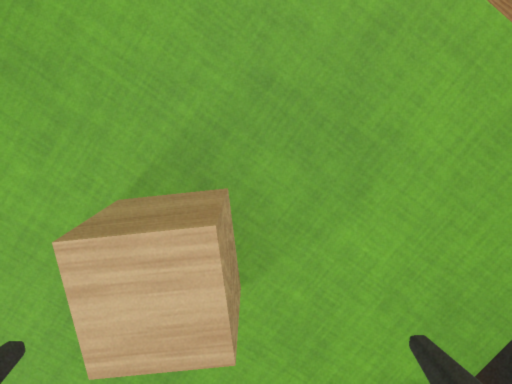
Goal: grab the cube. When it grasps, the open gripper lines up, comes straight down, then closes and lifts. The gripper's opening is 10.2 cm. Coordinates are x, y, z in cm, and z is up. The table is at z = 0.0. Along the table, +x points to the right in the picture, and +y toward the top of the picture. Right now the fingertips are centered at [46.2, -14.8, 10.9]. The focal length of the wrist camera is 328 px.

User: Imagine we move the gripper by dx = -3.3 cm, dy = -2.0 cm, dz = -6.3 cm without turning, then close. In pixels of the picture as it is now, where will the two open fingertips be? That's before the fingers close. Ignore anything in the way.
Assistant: [52, 290] and [272, 287]

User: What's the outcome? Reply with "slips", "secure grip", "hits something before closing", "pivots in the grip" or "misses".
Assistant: secure grip

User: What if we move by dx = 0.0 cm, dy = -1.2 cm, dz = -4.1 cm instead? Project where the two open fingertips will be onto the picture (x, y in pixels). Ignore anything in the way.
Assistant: [100, 300] and [357, 297]

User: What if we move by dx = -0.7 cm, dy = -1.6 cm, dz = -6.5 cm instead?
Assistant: [109, 279] and [326, 276]

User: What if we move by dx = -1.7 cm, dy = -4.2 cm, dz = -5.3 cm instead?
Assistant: [80, 346] and [306, 342]

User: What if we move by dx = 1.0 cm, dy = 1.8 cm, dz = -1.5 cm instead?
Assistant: [83, 259] and [427, 255]

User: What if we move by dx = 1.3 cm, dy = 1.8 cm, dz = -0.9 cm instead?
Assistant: [81, 268] and [446, 263]
